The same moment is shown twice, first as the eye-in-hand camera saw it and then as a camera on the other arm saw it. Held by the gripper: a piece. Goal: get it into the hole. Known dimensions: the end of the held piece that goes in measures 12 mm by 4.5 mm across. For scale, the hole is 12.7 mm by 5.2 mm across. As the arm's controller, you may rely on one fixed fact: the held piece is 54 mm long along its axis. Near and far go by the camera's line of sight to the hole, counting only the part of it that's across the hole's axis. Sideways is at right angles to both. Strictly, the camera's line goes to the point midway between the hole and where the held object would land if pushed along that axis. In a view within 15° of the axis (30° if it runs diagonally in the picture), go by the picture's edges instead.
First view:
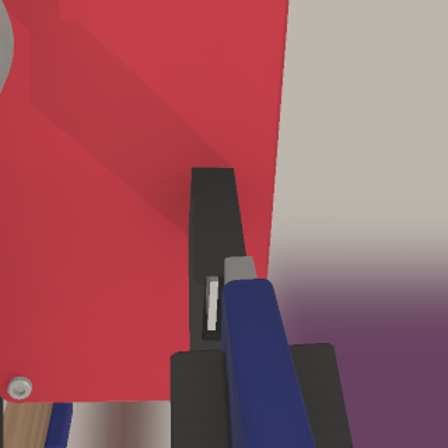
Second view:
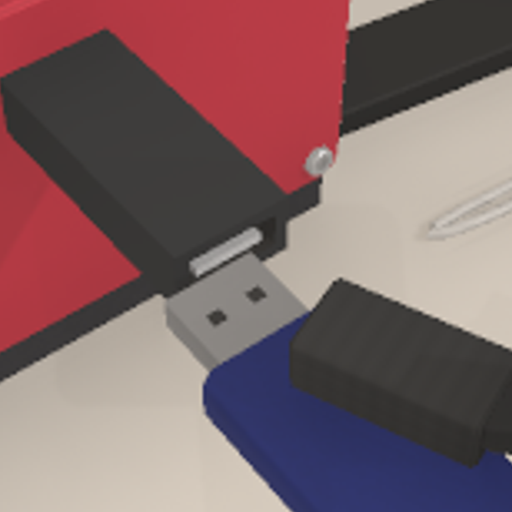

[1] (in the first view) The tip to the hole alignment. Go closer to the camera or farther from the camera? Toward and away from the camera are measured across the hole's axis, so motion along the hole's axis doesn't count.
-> farther
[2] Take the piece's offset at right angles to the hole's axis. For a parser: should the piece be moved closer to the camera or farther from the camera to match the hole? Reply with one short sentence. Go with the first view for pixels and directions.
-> It should be moved farther from the camera.
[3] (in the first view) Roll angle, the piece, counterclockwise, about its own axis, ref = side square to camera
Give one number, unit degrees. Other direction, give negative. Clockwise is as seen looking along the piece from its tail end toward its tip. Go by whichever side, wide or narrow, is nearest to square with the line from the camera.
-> -10
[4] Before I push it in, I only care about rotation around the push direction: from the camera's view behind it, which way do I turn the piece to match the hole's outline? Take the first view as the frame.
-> Clockwise
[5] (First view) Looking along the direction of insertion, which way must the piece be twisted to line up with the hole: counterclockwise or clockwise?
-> clockwise
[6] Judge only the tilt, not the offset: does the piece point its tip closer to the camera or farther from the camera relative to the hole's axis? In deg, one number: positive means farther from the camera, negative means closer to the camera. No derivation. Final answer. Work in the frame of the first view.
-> 1
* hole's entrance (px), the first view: [218, 309]
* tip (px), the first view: [238, 289]
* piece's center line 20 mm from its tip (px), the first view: [253, 369]
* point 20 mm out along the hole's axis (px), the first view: [224, 391]
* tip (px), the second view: [208, 288]
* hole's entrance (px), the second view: [232, 253]
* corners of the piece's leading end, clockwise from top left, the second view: [162, 300], [250, 250], [252, 277], [166, 326]
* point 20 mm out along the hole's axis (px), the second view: [341, 361]
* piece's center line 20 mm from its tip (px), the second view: [317, 401]
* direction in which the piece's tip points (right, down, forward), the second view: [-0.58, -0.61, 0.54]
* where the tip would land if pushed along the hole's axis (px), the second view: [184, 264]
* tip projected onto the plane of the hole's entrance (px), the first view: [236, 273]
